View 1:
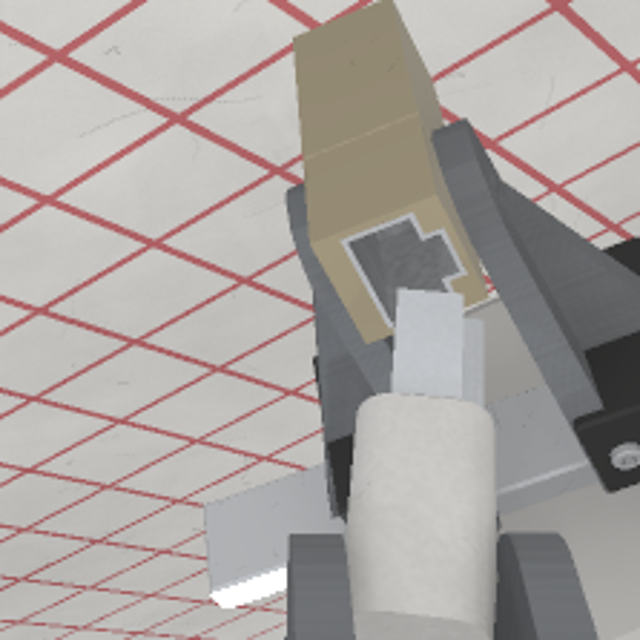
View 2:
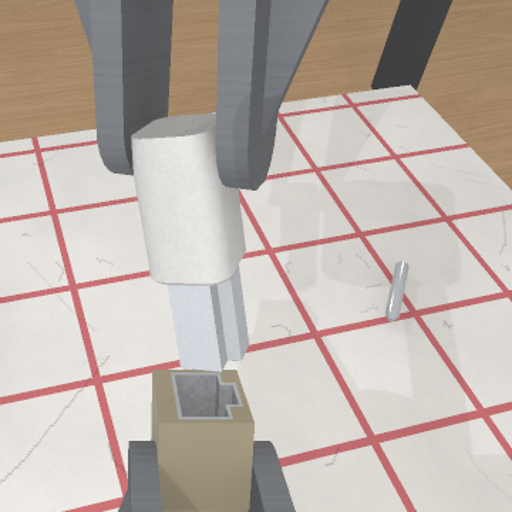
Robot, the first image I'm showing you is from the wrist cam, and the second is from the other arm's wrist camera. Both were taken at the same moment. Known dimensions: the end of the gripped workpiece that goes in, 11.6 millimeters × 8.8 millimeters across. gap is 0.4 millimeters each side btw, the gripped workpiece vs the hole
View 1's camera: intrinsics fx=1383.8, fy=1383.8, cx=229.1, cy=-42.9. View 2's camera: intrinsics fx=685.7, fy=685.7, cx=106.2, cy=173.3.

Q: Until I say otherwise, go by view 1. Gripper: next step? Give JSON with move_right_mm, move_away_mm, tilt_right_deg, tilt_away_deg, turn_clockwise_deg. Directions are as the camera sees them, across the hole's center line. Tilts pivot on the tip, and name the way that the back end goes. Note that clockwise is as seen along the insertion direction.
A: {"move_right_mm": -1.7, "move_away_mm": -1.0, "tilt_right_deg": 9, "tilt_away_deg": -3, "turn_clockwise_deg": -25}

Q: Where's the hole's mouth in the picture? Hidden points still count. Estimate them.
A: (400, 271)

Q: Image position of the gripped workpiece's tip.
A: (427, 330)

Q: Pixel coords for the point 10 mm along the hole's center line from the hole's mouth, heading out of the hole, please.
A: (411, 333)

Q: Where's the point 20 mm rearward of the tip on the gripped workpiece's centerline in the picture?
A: (421, 489)

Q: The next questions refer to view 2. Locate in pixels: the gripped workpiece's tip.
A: (212, 351)

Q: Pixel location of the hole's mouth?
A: (200, 394)

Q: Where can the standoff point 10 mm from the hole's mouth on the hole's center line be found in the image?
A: (202, 340)

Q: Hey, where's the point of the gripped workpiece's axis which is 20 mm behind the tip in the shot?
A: (195, 235)

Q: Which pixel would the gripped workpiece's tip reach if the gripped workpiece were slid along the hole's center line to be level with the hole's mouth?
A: (209, 399)

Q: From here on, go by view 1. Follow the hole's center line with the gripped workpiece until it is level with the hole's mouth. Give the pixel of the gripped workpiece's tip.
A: (417, 276)

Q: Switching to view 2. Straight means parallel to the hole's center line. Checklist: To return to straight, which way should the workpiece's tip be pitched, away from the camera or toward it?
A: The tip should be pitched 2.1° toward the camera.

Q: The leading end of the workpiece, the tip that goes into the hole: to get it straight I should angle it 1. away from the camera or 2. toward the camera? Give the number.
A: 2
